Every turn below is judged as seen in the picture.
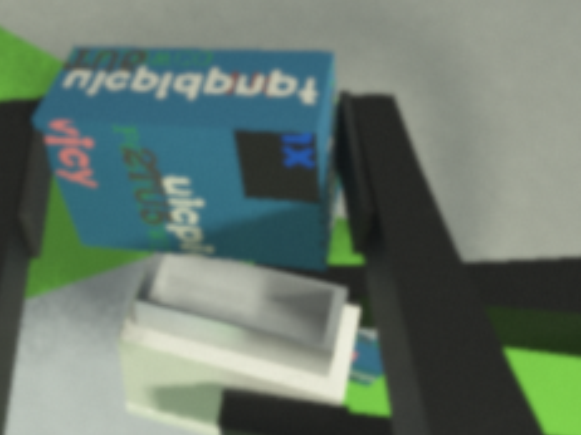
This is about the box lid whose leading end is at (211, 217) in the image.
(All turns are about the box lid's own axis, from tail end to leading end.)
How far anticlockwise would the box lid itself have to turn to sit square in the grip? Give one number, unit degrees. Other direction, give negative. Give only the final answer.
15
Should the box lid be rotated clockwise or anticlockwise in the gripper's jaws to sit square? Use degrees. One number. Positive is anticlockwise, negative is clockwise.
15
